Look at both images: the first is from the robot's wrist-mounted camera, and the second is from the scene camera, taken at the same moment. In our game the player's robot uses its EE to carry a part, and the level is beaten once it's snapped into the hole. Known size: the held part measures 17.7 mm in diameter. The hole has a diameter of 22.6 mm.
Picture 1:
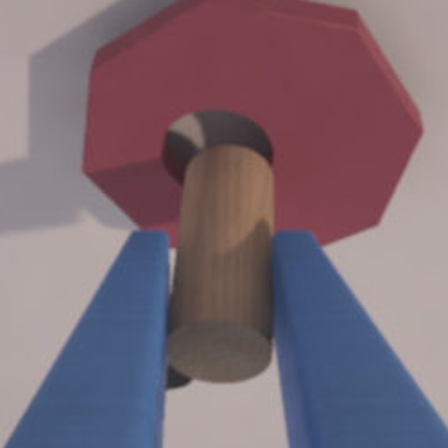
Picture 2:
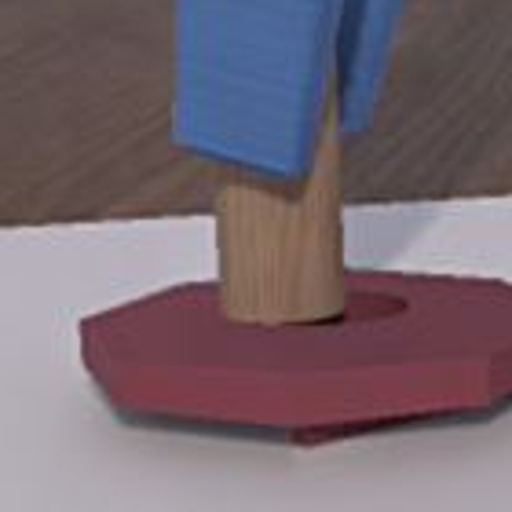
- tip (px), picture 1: [229, 178]
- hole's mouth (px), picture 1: [216, 154]
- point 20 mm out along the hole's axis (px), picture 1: [209, 227]
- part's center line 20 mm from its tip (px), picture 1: [224, 251]
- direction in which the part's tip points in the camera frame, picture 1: [0.07, -0.67, 0.74]
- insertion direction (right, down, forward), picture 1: [0.09, -0.67, 0.73]
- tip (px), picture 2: [283, 308]
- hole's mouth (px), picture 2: [329, 307]
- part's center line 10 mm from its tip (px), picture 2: [279, 237]
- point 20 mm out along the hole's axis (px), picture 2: [323, 165]
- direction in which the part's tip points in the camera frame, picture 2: [0.03, 0.94, 0.34]
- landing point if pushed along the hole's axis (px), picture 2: [283, 309]
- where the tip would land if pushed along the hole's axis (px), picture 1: [229, 177]
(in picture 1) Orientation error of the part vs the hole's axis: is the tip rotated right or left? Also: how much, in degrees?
1° left
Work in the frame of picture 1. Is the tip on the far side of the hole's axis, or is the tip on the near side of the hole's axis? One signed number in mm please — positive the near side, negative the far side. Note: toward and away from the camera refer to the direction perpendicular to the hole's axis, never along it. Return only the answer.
-5.8
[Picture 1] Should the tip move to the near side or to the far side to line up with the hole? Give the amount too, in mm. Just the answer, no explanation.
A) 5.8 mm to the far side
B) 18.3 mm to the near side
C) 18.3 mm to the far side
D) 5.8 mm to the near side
D
